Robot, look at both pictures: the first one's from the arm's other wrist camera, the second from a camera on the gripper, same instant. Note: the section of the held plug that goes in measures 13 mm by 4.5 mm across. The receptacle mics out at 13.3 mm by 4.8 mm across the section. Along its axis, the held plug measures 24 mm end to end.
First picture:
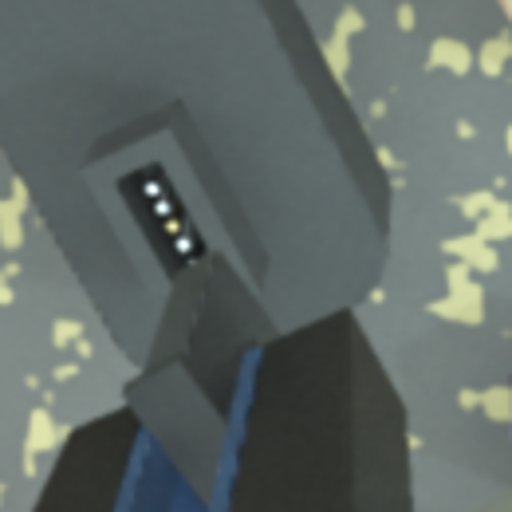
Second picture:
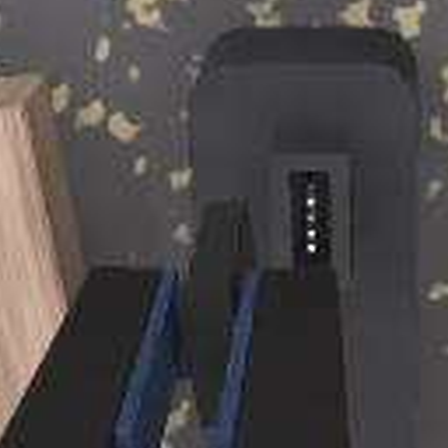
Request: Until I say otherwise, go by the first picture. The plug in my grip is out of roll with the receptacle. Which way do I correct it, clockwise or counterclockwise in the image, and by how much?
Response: Clockwise, by 7°.
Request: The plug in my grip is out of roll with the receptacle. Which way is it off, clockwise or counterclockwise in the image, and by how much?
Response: Counterclockwise, by 7°.
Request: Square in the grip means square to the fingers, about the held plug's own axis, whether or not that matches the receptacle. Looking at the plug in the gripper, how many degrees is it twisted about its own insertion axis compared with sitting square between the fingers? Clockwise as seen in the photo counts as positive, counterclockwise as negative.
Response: -7°
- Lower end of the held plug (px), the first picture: (241, 322)
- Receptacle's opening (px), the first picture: (170, 232)
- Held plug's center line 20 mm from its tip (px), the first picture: (215, 433)
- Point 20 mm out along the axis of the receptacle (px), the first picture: (138, 321)
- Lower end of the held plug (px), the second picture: (235, 255)
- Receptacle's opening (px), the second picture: (310, 222)
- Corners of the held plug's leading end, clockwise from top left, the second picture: (205, 202), (247, 197), (265, 307), (224, 311)
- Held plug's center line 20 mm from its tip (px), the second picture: (217, 342)
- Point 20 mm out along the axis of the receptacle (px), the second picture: (302, 296)
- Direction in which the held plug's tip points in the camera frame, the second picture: [0.01, -0.27, 0.96]
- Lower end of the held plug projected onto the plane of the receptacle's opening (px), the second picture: (249, 190)
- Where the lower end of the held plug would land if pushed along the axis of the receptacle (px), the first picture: (261, 239)
